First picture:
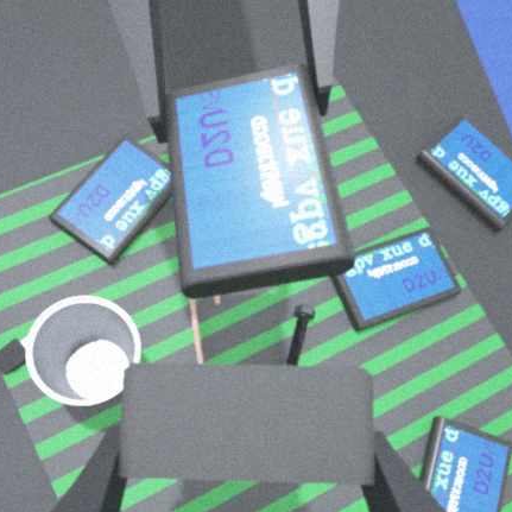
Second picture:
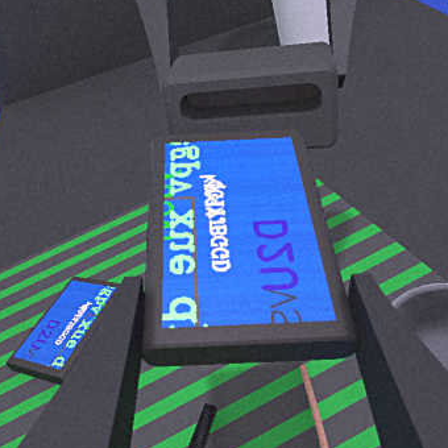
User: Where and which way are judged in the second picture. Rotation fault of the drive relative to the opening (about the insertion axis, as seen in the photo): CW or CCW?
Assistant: CW
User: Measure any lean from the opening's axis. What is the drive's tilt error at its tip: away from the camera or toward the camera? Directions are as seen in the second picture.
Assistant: The tip is off by 12° toward the camera.
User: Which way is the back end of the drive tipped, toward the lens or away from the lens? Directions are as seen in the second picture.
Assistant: Away from the lens
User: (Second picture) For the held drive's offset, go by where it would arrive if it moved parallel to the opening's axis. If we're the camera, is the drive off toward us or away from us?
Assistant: away from us
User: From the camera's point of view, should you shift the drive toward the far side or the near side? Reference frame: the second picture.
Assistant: The near side
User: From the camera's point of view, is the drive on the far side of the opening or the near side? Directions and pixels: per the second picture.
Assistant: The far side
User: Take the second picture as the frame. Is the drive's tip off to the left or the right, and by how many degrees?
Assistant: The left, 11°
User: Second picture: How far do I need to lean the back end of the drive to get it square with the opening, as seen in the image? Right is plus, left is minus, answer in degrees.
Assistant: -11°
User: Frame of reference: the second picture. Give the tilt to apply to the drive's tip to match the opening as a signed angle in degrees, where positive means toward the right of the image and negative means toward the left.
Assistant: +11°
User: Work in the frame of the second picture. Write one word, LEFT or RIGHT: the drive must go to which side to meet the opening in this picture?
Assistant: RIGHT
